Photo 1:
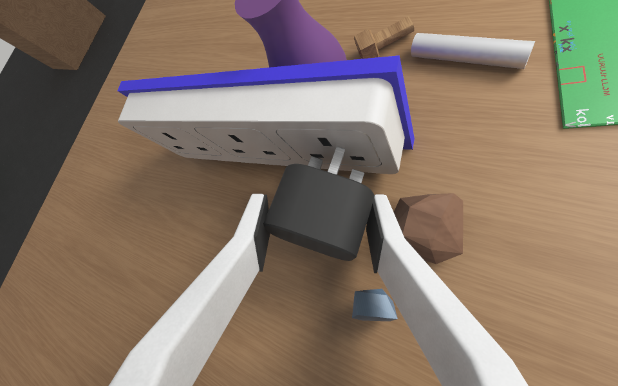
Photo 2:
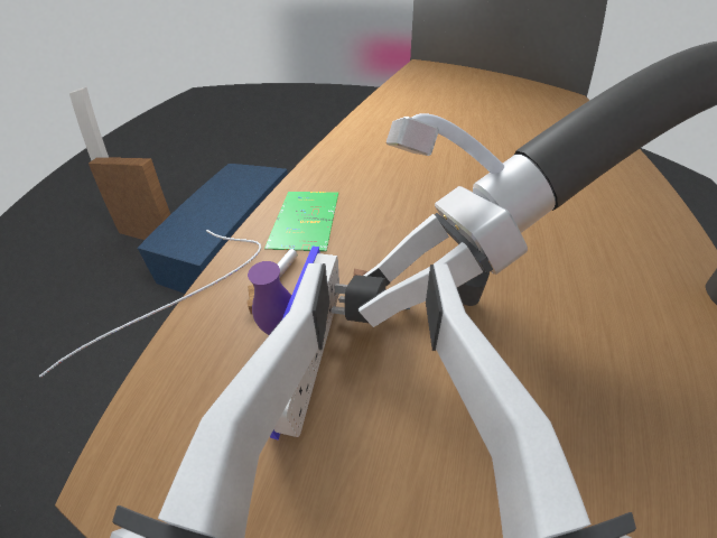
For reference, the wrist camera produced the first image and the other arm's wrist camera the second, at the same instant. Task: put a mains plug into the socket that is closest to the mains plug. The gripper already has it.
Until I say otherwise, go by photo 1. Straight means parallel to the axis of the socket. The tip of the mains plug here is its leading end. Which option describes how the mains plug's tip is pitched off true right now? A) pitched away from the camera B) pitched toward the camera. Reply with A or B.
A
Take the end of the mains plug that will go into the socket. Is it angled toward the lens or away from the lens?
Away from the lens
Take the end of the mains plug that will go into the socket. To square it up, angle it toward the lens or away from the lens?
Toward the lens
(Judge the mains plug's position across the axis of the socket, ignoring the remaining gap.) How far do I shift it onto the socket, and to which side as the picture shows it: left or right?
5.0 mm to the left
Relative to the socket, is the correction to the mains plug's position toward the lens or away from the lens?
Toward the lens
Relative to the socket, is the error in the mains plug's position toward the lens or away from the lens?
Away from the lens
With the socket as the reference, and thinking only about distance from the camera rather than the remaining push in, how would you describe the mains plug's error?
Further from the camera than the target
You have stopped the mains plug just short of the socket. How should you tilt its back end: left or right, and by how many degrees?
Right, 6°
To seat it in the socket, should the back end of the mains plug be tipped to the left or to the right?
right
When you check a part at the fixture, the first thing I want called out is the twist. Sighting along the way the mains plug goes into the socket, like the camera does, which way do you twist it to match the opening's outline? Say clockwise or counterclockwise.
counterclockwise
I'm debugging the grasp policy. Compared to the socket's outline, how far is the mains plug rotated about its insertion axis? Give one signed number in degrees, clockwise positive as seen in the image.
22°
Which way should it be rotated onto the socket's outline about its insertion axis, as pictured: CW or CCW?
CCW
